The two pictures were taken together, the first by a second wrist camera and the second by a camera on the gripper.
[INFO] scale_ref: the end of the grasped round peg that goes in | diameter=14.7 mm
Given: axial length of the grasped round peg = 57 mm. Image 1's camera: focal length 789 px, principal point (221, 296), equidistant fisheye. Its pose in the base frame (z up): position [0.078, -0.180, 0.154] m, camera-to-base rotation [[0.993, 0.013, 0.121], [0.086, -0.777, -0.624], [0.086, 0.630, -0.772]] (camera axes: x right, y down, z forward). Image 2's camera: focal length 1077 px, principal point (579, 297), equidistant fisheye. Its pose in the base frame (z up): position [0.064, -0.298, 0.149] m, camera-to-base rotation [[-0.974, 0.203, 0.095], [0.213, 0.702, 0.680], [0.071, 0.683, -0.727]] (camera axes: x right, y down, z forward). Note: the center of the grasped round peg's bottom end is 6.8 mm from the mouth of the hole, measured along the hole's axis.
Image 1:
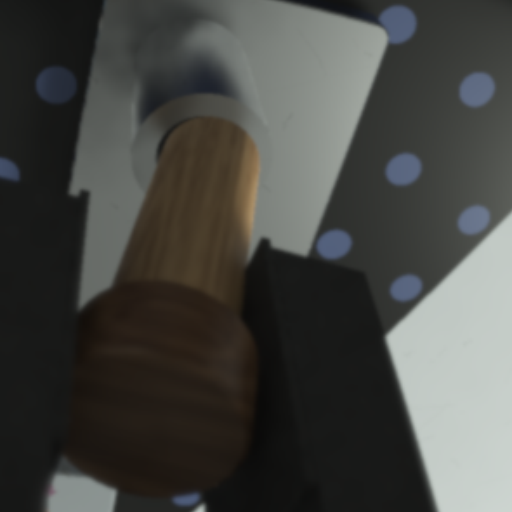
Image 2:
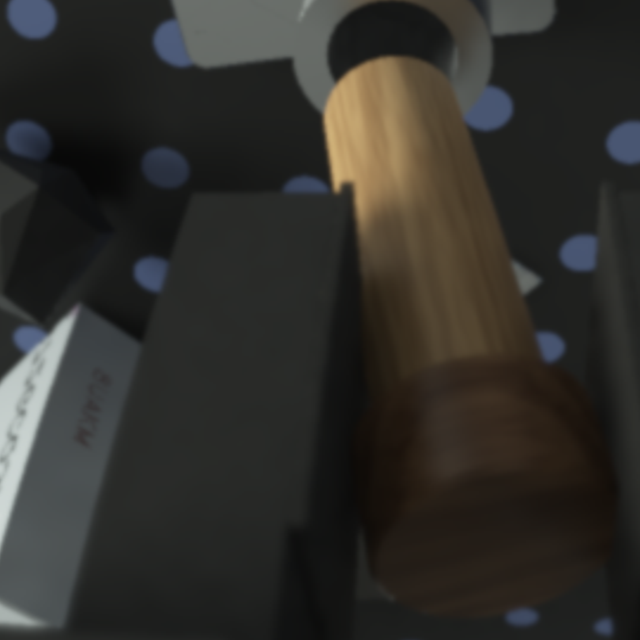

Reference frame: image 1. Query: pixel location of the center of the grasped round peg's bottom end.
(210, 161)

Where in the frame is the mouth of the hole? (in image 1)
(202, 158)

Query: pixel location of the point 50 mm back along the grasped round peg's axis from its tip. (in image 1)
(155, 383)

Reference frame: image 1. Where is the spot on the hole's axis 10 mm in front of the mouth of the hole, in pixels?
(206, 190)

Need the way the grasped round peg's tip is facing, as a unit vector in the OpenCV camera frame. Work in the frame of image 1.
[0.10, -0.57, 0.81]

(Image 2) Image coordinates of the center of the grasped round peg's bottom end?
(391, 114)

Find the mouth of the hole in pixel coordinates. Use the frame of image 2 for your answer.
(392, 57)

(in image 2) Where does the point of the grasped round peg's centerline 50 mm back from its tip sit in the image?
(482, 477)

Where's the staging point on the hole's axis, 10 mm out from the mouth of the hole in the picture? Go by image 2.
(385, 105)

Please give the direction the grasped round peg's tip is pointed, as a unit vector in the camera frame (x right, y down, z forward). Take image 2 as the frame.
[-0.26, -0.67, 0.69]

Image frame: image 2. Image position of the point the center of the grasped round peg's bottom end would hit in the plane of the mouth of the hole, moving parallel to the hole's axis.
(395, 82)

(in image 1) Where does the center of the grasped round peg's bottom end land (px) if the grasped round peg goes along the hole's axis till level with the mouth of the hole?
(207, 140)

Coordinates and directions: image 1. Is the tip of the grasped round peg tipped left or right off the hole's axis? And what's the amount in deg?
right, 10°

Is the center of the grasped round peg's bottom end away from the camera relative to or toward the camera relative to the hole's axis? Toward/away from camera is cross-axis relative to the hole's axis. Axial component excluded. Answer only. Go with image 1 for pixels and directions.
toward

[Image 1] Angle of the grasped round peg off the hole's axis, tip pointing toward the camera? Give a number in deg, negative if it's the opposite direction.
-5

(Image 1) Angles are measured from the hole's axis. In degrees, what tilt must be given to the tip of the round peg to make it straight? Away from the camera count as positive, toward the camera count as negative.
-5°

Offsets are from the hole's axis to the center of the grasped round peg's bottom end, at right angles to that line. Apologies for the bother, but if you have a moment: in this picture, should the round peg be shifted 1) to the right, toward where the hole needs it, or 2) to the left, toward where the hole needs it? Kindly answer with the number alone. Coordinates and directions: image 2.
2
